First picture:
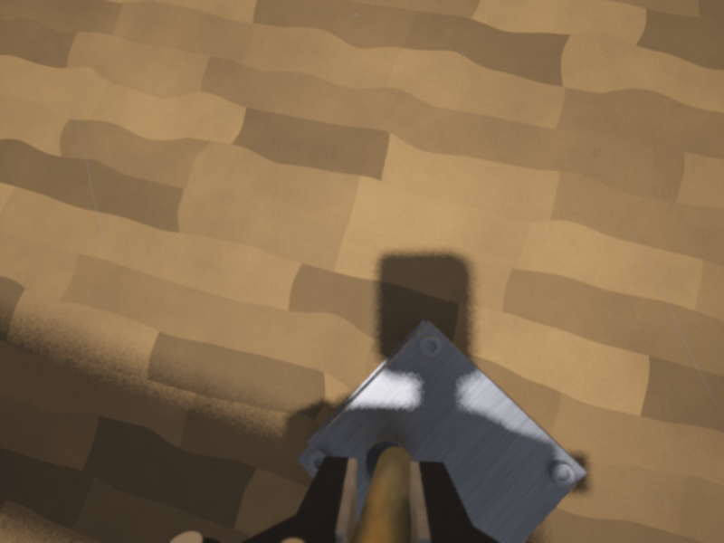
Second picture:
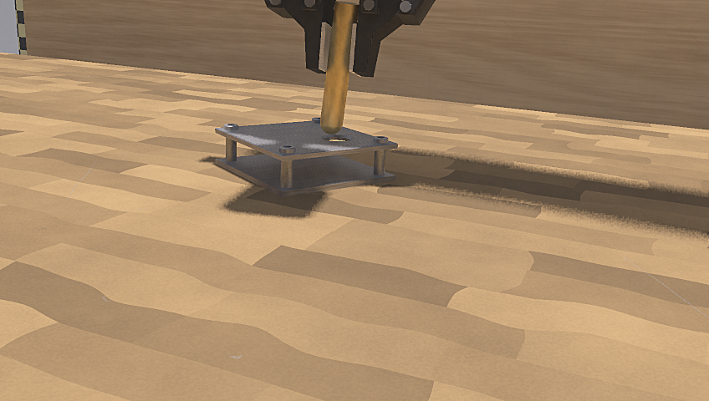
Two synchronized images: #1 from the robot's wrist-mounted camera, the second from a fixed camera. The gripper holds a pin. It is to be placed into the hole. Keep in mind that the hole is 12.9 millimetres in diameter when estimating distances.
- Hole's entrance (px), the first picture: (386, 465)
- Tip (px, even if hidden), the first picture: (396, 460)
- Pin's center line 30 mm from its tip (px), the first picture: (386, 513)
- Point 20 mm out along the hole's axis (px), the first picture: (387, 501)
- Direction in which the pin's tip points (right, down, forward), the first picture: [0.17, 0.18, 0.97]
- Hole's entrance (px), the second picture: (337, 137)
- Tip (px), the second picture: (329, 133)
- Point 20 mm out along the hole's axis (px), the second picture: (338, 93)
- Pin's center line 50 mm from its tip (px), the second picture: (345, 20)
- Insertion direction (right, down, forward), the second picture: [-0.05, 0.96, 0.29]
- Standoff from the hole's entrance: 2.1 mm
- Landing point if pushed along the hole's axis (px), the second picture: (329, 138)
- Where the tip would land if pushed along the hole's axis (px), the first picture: (396, 457)

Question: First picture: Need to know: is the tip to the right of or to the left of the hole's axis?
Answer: Right

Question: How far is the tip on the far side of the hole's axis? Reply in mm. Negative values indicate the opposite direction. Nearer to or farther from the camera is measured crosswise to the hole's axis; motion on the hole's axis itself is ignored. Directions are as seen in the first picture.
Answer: -2.1

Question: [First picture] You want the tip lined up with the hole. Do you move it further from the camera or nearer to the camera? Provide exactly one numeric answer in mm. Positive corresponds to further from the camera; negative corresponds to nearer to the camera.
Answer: 2.1

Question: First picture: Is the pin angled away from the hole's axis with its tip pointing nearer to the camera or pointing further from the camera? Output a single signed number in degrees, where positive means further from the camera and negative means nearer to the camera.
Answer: 3

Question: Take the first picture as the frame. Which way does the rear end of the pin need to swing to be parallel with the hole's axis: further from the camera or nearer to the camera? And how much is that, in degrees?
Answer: Further, 3°

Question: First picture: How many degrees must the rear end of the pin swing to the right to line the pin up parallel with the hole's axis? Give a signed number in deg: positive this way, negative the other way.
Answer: 6
